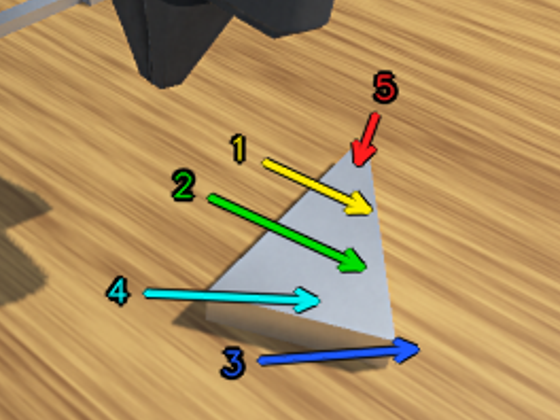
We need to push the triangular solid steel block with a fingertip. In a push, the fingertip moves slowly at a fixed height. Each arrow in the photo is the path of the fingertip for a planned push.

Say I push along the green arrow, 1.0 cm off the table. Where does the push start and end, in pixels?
From (211, 197) to (360, 266)

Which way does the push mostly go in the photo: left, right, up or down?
right

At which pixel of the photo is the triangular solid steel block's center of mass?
(321, 260)

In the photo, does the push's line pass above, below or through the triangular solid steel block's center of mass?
Above it

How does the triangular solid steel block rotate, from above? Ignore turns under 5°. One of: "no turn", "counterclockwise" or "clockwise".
clockwise
